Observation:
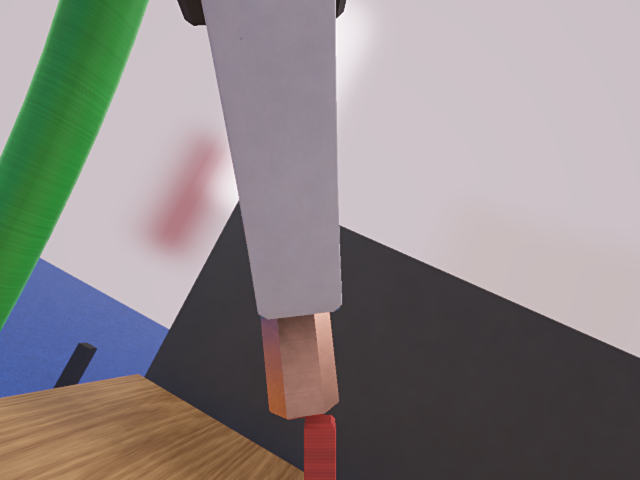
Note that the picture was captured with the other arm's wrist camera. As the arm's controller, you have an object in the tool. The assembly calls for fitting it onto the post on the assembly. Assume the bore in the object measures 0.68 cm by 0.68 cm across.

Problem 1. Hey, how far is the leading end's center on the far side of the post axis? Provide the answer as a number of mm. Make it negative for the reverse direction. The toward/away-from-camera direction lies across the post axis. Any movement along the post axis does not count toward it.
0.2
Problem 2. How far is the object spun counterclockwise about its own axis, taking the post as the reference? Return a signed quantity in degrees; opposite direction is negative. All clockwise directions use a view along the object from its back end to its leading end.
5
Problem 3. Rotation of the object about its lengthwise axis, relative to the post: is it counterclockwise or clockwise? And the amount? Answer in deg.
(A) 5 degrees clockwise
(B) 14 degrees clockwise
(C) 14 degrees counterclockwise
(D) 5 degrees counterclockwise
D
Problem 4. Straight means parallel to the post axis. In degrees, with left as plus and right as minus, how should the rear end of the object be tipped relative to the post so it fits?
-6°
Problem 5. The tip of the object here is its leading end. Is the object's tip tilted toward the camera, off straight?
Yes.
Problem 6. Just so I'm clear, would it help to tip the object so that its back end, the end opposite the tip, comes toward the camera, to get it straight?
Yes
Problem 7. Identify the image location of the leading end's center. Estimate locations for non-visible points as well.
(304, 407)
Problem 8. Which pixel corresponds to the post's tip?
(319, 419)
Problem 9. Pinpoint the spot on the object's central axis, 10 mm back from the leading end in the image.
(299, 358)
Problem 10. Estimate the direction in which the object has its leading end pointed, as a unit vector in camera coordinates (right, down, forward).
[0.11, 0.99, -0.09]
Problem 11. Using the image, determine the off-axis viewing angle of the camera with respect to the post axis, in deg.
70
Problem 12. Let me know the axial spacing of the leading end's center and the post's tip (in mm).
2.3
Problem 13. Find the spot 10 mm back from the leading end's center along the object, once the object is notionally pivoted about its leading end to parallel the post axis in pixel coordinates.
(304, 358)
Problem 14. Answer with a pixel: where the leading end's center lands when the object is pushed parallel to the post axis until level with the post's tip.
(304, 418)
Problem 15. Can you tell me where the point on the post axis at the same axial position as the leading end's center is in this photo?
(319, 407)
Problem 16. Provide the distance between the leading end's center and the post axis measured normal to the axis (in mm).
3.2
